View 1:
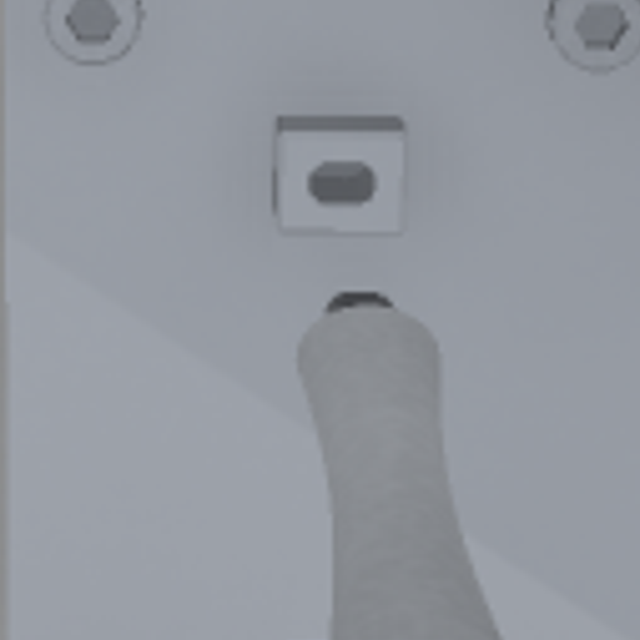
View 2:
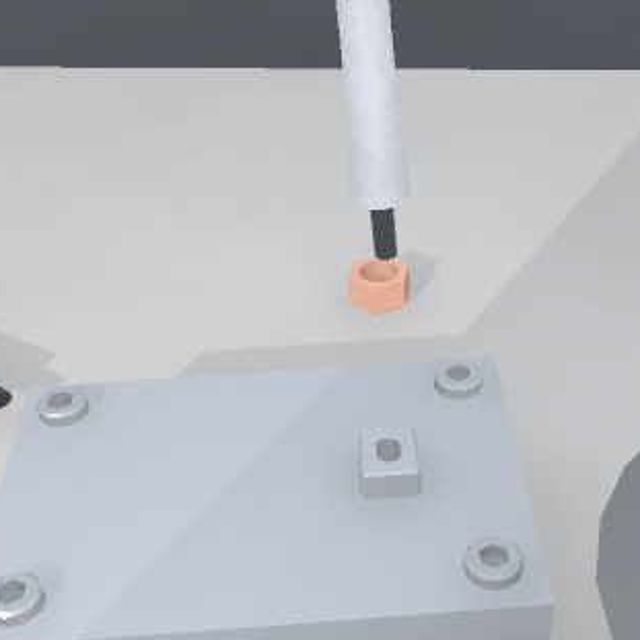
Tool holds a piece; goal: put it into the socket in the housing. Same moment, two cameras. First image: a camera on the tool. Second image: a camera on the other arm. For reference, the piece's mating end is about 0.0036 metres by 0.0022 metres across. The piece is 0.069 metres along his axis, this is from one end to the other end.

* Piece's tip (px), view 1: (360, 311)
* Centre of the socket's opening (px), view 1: (342, 185)
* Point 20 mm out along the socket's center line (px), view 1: (368, 292)
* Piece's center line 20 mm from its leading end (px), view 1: (388, 486)
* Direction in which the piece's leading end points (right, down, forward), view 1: [0.03, -0.25, 0.97]
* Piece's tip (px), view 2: (385, 250)
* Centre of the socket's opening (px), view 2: (388, 448)
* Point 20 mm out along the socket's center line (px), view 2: (381, 297)
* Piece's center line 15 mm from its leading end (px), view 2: (371, 94)
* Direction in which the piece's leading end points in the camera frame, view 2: [0.07, 0.71, 0.71]
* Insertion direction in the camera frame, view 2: [0.02, 0.70, 0.71]
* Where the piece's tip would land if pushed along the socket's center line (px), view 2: (393, 443)
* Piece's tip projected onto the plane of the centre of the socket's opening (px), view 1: (329, 175)

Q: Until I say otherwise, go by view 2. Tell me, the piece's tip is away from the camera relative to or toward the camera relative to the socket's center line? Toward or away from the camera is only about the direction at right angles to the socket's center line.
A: Away

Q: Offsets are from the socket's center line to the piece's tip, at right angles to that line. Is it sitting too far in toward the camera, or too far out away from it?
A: Too far out away from it

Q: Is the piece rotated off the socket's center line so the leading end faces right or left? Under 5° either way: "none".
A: none

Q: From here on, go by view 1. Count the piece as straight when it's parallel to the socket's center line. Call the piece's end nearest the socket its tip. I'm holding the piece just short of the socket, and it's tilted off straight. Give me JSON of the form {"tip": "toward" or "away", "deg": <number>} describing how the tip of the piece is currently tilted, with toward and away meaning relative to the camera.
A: {"tip": "toward", "deg": 2.3}

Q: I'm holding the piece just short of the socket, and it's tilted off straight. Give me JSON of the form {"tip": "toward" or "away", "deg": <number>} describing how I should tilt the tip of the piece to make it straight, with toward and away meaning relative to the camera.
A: {"tip": "away", "deg": 2.3}

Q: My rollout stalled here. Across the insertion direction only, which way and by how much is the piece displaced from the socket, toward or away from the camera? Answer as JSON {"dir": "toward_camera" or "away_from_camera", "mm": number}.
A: {"dir": "toward_camera", "mm": 0.8}

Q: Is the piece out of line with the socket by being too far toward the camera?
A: Yes

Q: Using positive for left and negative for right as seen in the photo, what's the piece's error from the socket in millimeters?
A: +0.7 mm

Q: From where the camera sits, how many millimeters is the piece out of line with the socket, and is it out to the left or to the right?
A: 0.7 mm, to the left
